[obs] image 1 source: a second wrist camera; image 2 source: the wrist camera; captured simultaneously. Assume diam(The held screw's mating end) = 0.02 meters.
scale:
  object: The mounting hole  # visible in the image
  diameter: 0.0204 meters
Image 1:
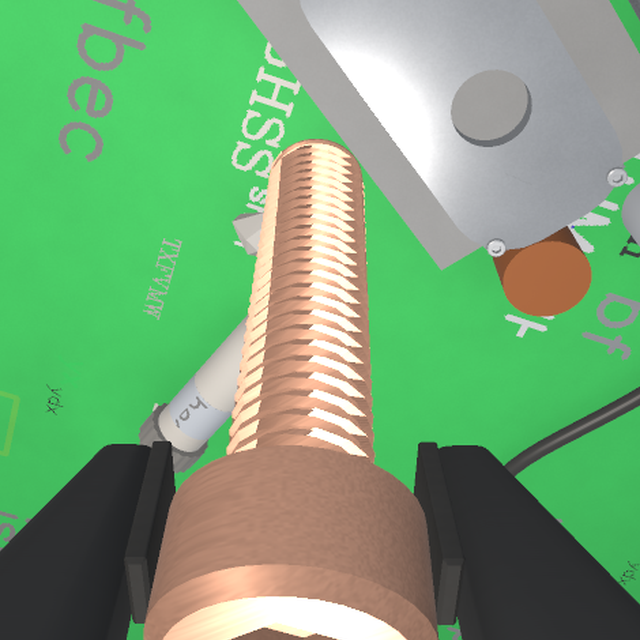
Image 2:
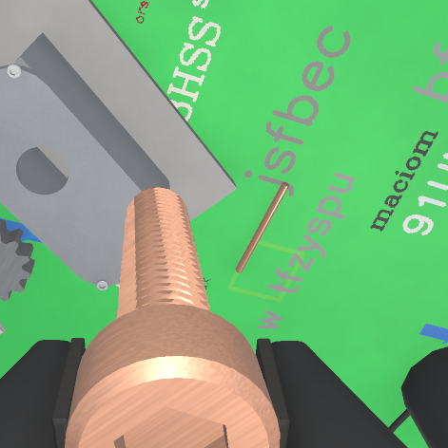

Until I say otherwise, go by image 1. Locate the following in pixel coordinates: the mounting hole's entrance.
(491, 109)
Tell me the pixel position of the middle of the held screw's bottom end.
(316, 178)
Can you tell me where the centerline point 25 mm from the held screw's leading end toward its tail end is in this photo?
(312, 246)
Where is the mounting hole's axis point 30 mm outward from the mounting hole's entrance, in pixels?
(513, 148)
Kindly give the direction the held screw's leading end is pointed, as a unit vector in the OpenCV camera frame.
[0.06, -0.57, 0.82]
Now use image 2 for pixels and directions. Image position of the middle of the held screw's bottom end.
(157, 215)
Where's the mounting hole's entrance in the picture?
(42, 171)
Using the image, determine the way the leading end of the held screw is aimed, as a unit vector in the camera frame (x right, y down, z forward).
[-0.04, -0.31, 0.95]
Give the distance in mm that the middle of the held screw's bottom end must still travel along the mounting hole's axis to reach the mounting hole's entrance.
44 mm
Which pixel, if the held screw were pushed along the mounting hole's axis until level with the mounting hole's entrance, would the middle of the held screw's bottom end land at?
(152, 162)
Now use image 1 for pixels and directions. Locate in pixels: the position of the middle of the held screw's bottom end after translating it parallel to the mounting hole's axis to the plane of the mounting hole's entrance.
(323, 115)
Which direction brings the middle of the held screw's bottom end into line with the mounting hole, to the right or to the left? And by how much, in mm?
42 mm right
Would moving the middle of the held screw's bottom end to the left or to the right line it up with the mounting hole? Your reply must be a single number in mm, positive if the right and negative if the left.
+42
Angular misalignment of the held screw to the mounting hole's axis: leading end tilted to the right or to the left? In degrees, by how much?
1° right
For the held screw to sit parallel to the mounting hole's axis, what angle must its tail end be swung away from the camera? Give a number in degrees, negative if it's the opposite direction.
-8
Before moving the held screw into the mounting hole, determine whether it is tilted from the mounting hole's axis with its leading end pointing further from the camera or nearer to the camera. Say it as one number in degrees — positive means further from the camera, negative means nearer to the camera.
-8
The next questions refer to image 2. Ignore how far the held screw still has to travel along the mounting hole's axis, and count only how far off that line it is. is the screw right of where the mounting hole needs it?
yes
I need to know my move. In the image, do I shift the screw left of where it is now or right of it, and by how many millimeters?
Left of it, 42 mm
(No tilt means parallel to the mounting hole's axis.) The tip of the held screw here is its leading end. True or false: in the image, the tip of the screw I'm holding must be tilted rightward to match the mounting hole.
False
